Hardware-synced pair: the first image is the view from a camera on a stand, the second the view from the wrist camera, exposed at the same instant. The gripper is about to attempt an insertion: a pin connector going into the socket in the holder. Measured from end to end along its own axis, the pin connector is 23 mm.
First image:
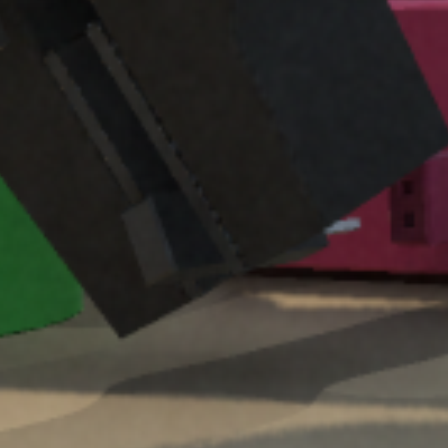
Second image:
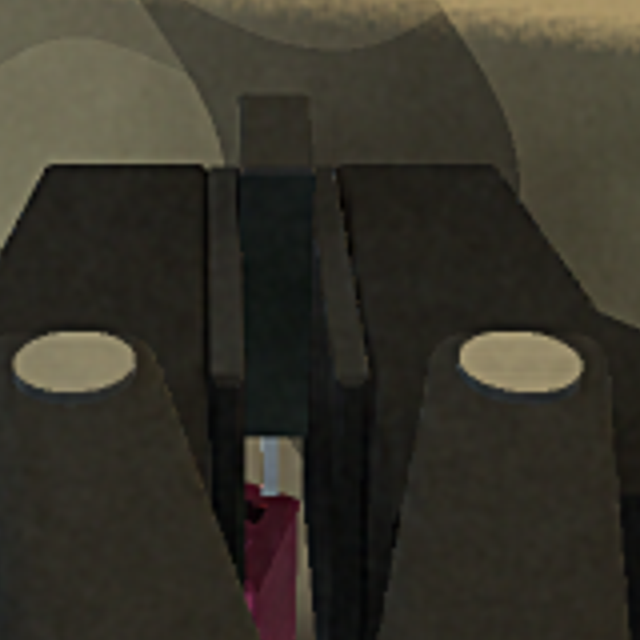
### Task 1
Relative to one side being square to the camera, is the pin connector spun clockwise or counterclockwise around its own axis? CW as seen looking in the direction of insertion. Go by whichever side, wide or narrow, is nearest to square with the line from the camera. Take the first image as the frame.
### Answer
counterclockwise
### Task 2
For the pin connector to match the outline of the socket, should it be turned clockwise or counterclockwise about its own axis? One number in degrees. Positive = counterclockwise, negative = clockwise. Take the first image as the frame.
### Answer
-23
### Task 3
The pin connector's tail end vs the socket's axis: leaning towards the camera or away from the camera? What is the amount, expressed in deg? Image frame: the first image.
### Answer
0 degrees
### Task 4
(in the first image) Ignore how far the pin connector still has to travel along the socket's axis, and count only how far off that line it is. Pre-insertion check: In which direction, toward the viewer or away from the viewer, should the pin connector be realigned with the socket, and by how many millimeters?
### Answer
Toward the viewer, 1.4 mm
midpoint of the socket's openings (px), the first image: [406, 203]
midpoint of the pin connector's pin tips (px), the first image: [350, 209]
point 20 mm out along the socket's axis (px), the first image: [236, 229]
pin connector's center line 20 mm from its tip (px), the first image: [175, 236]
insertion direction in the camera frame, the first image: [0.65, -0.13, 0.74]
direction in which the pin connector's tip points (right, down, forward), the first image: [0.65, -0.13, 0.74]
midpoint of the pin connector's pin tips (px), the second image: [268, 471]
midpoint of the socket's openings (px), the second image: [243, 528]
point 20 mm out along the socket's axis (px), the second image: [246, 252]
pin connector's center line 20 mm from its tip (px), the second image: [274, 180]
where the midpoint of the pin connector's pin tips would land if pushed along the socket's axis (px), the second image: [267, 537]
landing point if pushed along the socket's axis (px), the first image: [392, 202]
